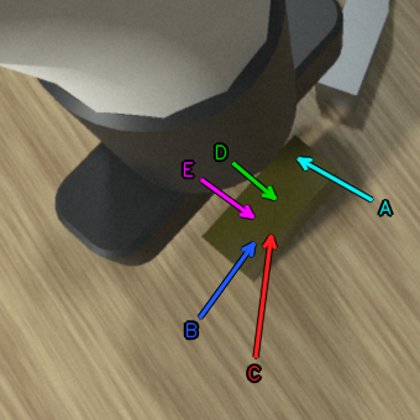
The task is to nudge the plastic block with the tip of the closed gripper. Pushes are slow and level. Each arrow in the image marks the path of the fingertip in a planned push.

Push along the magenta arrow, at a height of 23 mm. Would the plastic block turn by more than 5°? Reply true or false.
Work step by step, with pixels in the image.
The push goes from (202, 180) to (252, 216).
In the image, it goes mostly right.
The center of mass is at (273, 210).
The push's line passes below the center of mass.
Pushing right, below the center of mass, turns it counterclockwise.
Answer: true
